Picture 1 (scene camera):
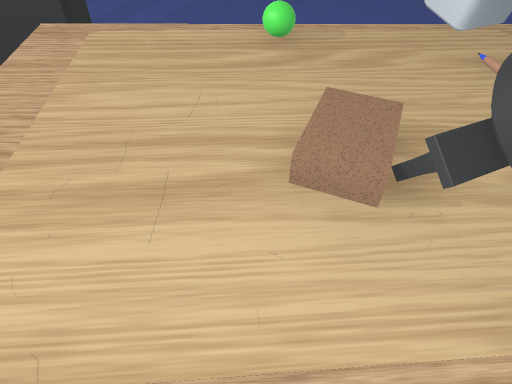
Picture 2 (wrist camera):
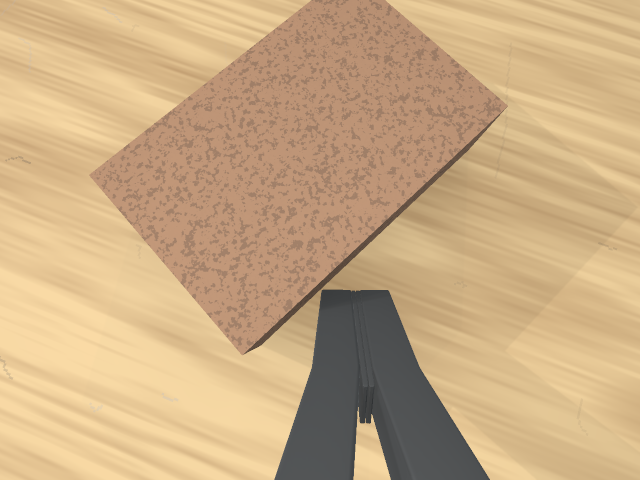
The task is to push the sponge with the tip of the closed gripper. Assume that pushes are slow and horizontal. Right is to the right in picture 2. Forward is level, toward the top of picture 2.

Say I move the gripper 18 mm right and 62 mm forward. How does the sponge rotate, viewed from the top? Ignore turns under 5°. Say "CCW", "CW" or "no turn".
CCW

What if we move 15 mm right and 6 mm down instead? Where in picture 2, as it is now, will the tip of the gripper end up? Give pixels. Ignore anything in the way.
[399, 306]

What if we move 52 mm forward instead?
[351, 148]
